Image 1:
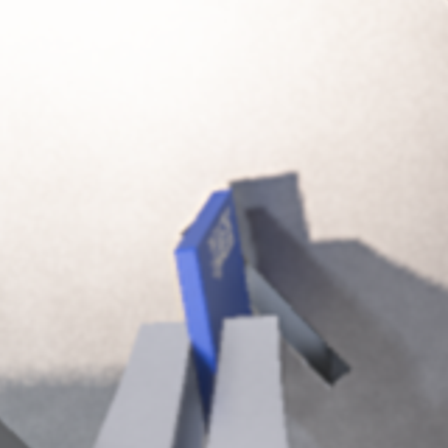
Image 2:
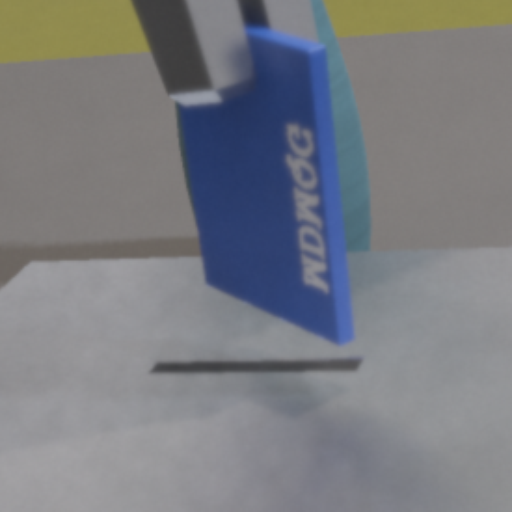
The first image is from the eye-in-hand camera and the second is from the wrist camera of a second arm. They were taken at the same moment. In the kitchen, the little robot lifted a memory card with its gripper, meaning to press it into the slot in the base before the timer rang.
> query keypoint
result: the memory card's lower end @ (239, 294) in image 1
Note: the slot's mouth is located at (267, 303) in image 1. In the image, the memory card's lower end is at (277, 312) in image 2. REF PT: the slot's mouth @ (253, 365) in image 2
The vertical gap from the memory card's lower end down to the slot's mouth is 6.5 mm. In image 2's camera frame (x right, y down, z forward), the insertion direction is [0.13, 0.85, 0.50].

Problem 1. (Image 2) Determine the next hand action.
Tilt the memory card's rear end 3.0° to the left and 3.6° further from the camera, pivoting on its leading end. Twist it 33.8° anticlockwise, as seen from its rear end. Shift the memory card 4 mm to the left and 2 mm further from the camera. Then push it straight in.
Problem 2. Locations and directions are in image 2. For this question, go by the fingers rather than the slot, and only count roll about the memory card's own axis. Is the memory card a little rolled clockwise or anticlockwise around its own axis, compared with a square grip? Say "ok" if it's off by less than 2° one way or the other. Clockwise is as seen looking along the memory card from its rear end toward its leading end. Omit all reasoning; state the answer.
Anticlockwise
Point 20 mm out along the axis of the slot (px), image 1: (256, 363)
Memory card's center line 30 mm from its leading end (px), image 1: (209, 369)
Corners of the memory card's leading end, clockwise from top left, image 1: (212, 190), (231, 187), (265, 395), (247, 397)
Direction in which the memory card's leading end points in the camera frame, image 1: [0.02, -0.27, 0.96]
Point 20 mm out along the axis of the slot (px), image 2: (221, 197)
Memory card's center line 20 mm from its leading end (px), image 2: (256, 139)
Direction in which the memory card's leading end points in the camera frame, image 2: [0.07, 0.83, 0.55]
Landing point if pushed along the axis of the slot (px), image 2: (287, 365)
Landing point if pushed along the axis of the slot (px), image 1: (243, 277)
